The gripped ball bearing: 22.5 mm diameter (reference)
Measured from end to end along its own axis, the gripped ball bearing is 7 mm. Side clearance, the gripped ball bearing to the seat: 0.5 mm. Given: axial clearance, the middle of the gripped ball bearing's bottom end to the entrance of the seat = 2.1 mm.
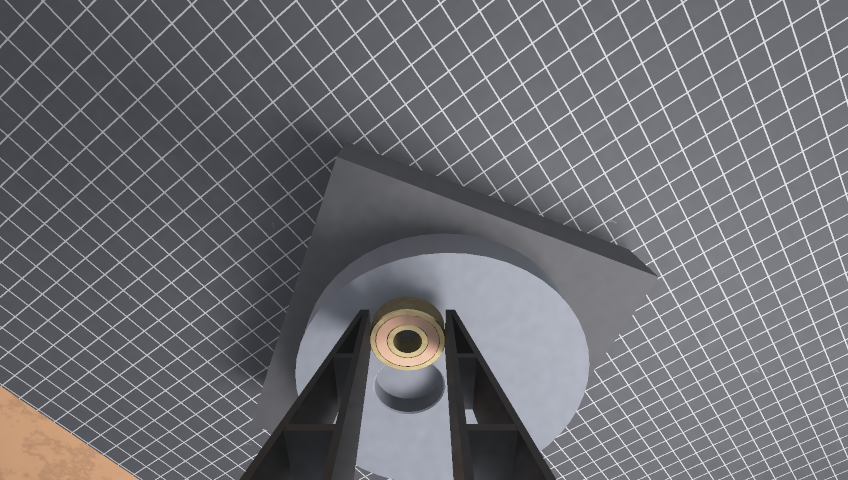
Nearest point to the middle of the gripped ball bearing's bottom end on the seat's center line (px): (409, 391)
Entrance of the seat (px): (409, 386)
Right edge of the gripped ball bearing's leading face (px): (444, 327)
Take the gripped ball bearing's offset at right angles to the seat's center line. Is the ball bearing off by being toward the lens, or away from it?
Toward the lens, 25.4 mm.
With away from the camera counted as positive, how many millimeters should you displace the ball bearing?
25.4 mm
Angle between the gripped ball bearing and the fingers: 0°
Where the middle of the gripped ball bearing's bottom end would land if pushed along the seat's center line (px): (408, 323)
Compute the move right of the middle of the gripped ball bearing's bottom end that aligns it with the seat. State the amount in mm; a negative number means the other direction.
0.2
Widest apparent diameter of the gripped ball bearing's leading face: 73 px
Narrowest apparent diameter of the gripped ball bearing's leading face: 59 px
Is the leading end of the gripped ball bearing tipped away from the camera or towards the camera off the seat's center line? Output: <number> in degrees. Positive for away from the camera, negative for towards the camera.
-1
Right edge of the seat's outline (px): (443, 386)
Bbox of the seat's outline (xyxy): [374, 359, 443, 412]
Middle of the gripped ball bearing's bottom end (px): (408, 327)
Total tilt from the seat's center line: 2°
